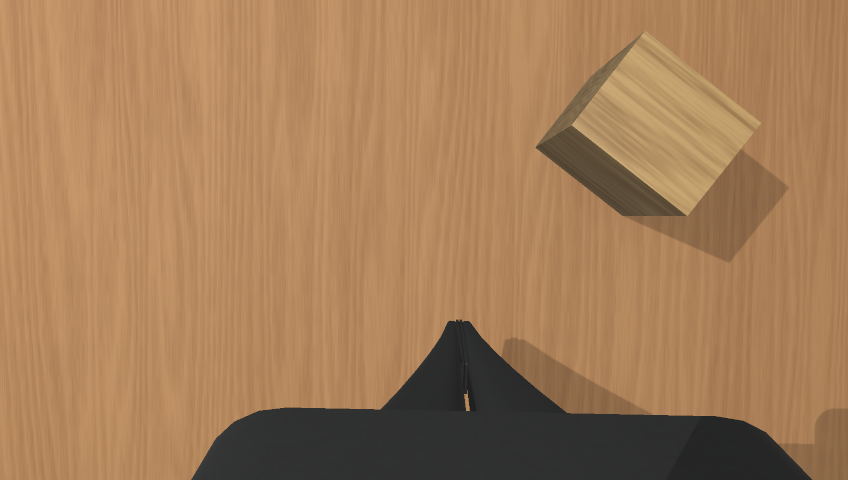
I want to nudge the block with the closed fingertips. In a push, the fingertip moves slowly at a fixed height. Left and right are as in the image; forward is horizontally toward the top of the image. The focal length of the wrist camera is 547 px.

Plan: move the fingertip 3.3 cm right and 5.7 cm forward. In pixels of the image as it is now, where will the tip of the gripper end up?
[578, 127]

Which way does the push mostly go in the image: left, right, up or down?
up

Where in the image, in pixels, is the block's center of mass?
[632, 137]

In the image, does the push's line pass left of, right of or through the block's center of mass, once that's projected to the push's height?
Left of it

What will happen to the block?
It slides, and turns clockwise by about 20° (seen from above).

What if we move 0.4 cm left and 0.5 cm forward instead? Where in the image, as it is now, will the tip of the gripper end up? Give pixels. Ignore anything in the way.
[443, 315]
